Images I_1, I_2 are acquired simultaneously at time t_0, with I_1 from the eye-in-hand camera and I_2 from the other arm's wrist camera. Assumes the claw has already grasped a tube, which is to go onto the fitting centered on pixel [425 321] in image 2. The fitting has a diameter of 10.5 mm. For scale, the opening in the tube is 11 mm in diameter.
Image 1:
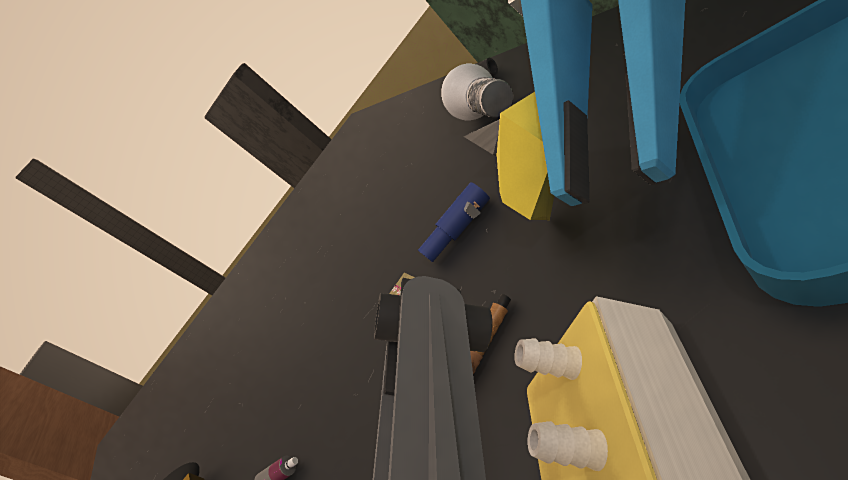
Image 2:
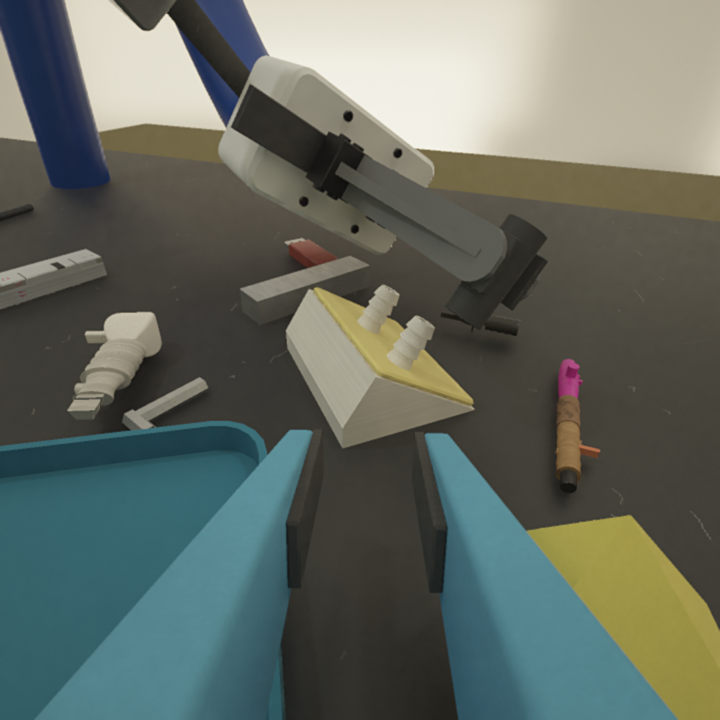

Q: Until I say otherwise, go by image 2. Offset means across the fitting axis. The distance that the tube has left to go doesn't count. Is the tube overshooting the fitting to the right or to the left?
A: right
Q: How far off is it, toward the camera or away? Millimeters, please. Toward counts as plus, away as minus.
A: +4.9 mm
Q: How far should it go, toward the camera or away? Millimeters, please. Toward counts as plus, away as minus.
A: -4.9 mm
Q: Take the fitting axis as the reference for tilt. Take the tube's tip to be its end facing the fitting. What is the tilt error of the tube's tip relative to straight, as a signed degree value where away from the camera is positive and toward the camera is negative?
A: -4°
